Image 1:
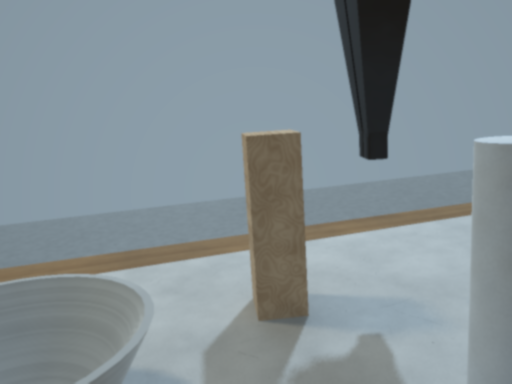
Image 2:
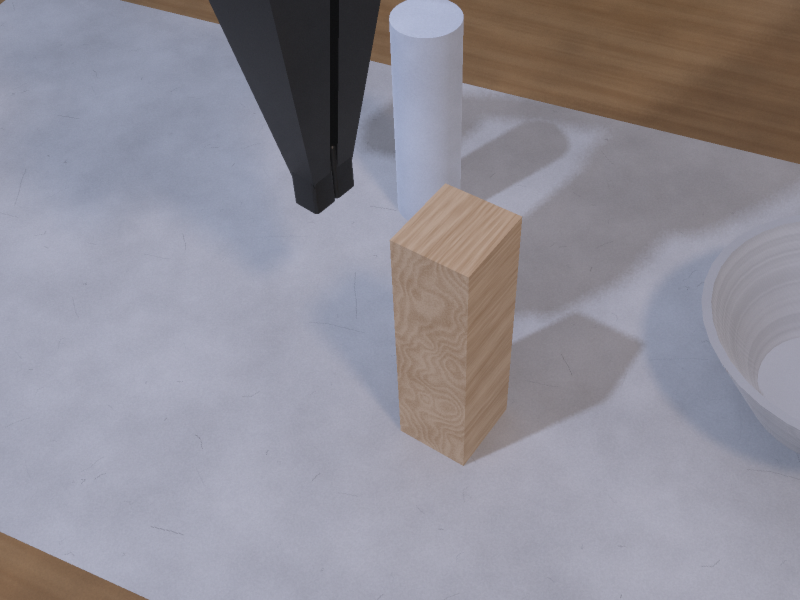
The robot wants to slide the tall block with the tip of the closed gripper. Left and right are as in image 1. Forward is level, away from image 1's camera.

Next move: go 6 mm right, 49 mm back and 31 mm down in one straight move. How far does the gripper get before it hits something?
All the way
